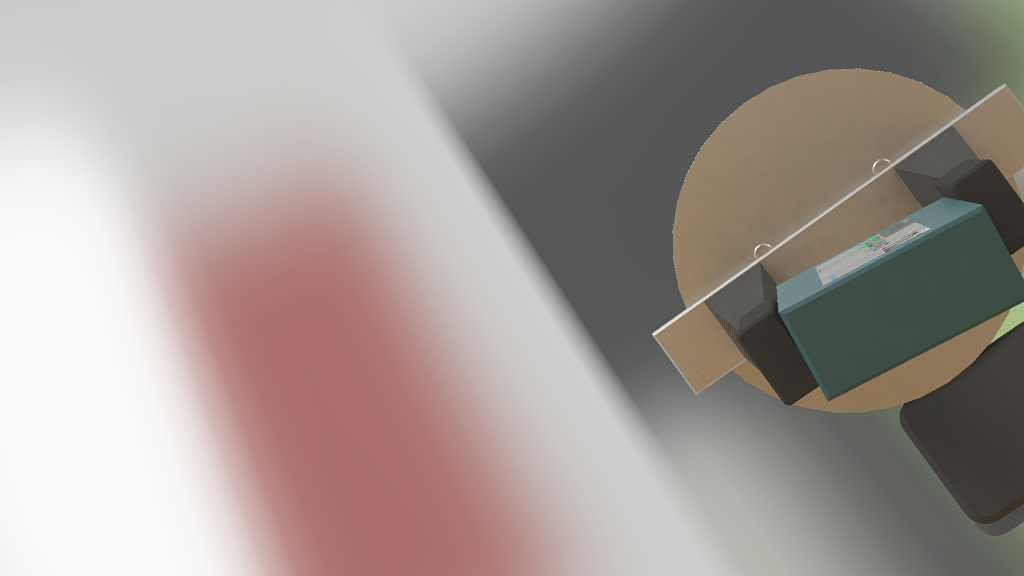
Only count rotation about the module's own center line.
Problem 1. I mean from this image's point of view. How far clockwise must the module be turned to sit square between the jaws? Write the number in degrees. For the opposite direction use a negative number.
-7

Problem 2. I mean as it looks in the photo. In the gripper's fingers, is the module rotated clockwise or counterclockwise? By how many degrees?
7° clockwise

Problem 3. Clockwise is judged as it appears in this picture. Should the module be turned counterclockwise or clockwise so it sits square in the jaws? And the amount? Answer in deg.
7° counterclockwise

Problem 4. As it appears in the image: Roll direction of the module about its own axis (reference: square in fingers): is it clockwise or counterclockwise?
Clockwise
